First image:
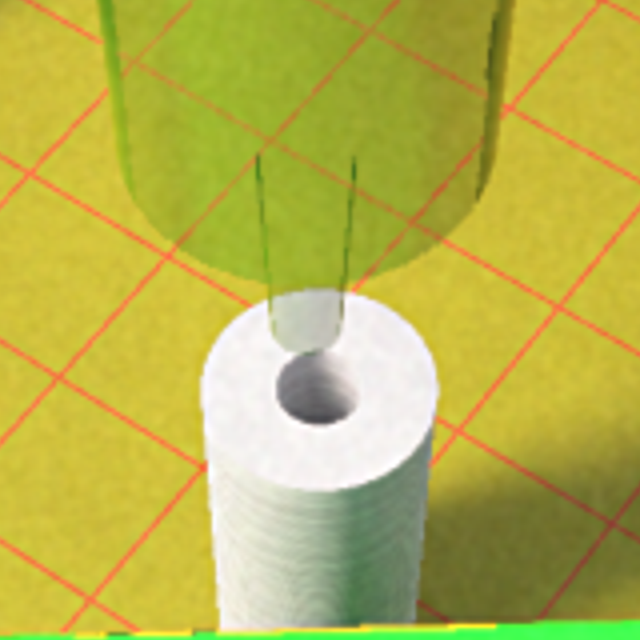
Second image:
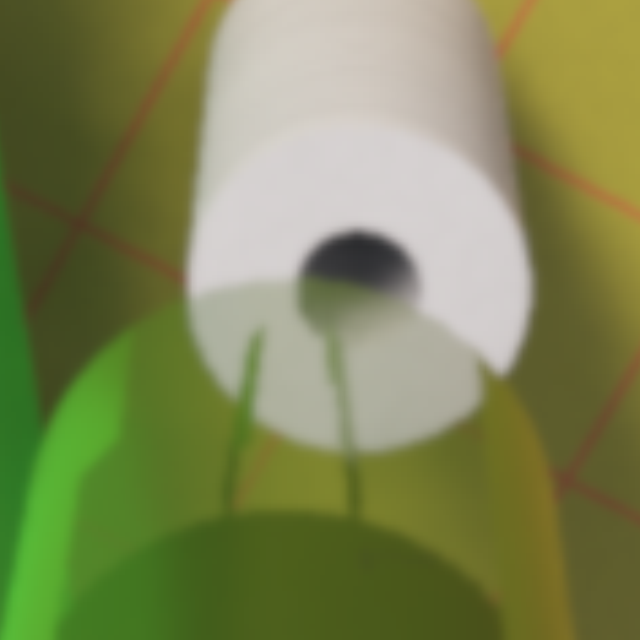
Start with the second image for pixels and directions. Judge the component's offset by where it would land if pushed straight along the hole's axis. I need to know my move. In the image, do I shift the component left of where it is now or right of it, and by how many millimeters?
Right of it, 2.7 mm
